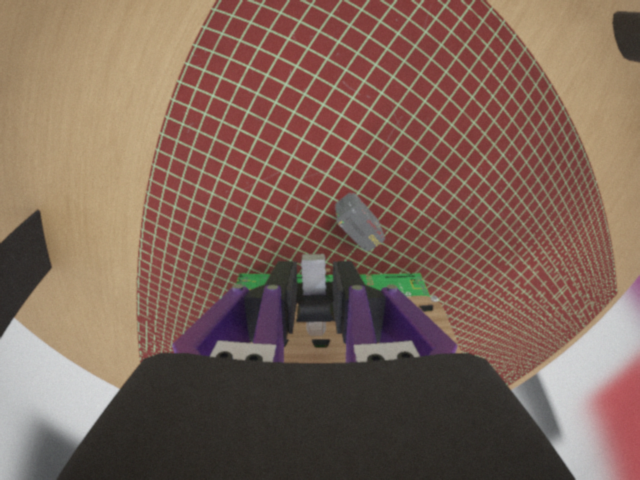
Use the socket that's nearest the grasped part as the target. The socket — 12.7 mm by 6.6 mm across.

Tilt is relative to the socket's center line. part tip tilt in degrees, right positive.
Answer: 3
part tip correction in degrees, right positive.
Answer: -3
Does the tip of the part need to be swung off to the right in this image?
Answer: No.
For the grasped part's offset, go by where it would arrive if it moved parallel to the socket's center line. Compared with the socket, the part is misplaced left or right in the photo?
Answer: Left
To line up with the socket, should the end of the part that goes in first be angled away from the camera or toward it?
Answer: away
